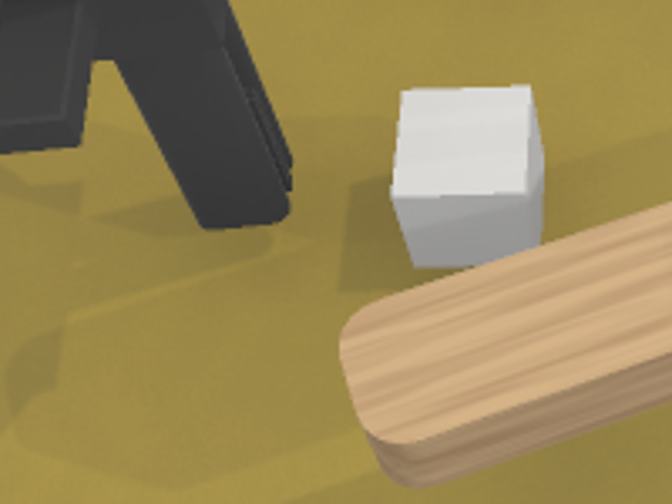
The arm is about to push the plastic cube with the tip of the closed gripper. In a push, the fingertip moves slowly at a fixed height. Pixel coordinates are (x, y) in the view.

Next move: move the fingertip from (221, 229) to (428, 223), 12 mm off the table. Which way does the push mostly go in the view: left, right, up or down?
right

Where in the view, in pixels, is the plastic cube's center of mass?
(472, 177)

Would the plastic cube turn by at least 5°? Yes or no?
Yes
